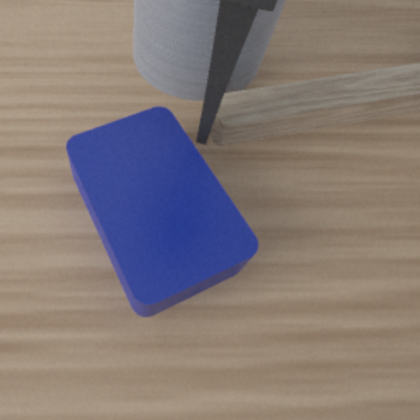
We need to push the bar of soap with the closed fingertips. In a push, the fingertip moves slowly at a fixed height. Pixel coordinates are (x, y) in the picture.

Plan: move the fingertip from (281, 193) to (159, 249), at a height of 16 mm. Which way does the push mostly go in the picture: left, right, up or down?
left

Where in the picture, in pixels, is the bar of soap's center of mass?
(153, 203)

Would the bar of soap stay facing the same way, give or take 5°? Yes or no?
No
